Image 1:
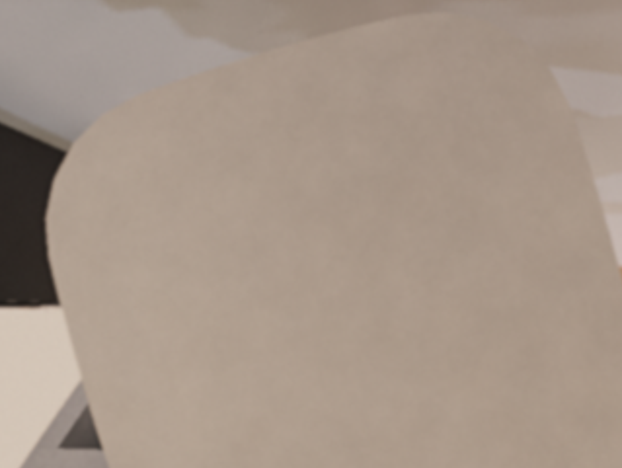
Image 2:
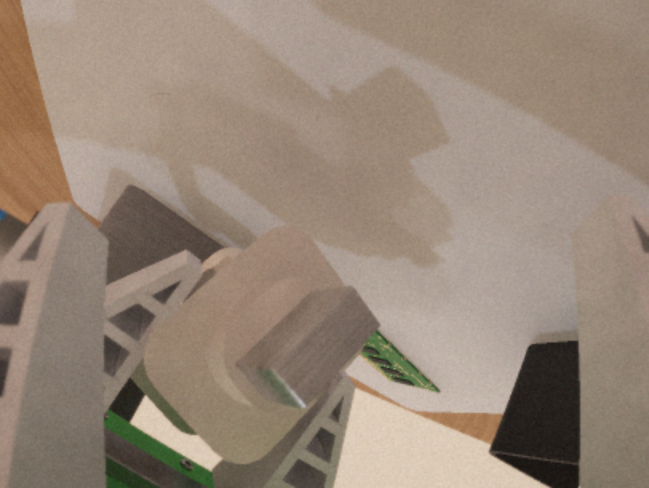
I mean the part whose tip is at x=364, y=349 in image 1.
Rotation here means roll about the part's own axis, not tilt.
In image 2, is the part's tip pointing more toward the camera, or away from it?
toward
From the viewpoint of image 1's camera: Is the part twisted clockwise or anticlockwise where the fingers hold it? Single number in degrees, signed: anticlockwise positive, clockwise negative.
15
